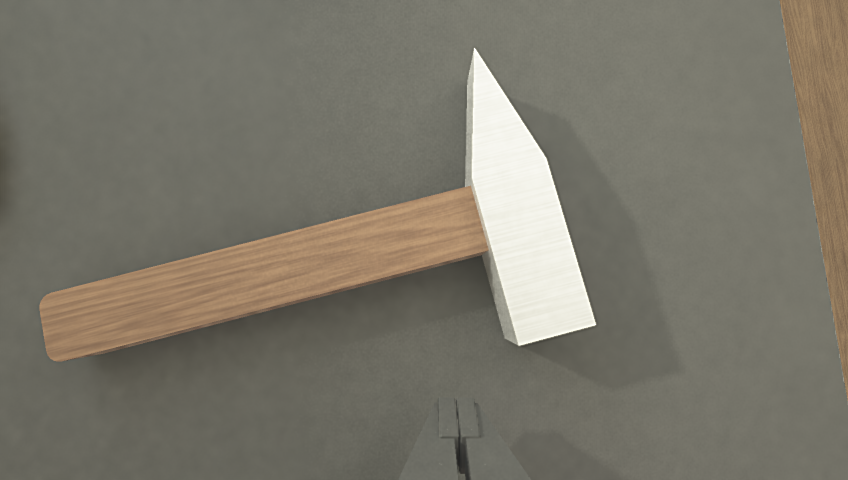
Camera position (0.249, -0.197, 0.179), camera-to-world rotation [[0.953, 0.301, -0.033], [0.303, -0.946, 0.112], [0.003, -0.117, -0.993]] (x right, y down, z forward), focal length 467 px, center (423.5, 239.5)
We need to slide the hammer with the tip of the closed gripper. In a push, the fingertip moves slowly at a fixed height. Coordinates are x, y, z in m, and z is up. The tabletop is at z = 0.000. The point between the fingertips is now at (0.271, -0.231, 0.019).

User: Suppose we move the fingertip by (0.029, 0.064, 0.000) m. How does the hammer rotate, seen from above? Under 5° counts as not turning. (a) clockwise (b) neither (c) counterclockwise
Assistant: c
